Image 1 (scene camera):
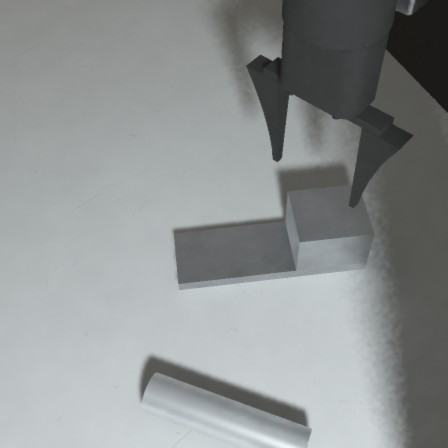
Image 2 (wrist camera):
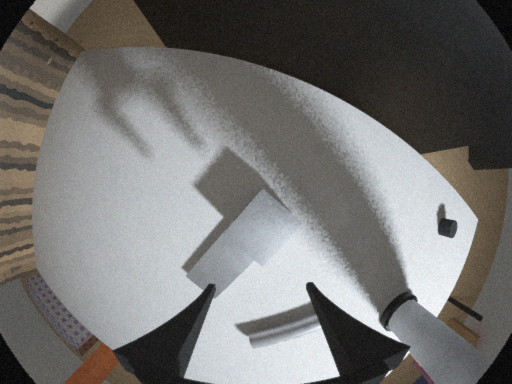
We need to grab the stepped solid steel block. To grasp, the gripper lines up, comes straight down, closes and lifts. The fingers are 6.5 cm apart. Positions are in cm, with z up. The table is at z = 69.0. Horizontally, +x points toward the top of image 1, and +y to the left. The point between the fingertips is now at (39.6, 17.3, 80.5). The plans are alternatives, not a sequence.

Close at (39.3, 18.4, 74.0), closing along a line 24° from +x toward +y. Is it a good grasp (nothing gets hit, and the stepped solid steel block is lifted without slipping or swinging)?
No

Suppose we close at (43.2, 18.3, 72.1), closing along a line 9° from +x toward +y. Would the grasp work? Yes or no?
No
